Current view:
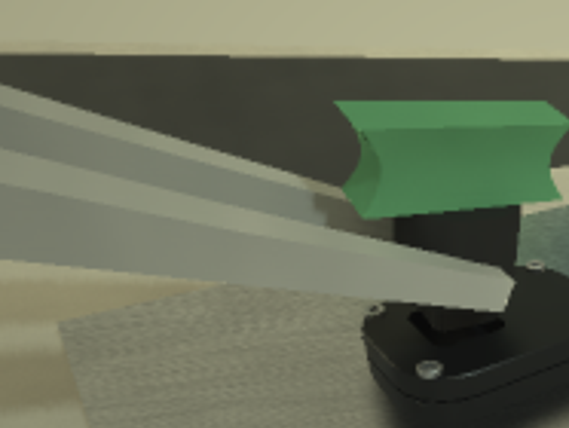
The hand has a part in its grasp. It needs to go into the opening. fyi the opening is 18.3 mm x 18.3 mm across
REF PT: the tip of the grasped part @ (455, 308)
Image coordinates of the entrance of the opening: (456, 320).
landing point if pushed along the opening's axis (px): (456, 320)
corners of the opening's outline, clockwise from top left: (402, 314), (471, 294), (510, 326), (438, 350)
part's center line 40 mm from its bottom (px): (460, 138)

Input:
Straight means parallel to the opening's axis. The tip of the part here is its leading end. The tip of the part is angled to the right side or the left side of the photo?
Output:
It is angled to the left side.

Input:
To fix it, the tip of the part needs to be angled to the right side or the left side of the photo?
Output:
It needs to be angled to the right side.
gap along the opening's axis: 3.4 mm

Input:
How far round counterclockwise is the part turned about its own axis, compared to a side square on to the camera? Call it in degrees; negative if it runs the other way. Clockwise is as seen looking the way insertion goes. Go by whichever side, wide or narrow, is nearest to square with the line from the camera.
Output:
25
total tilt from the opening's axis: 8 deg
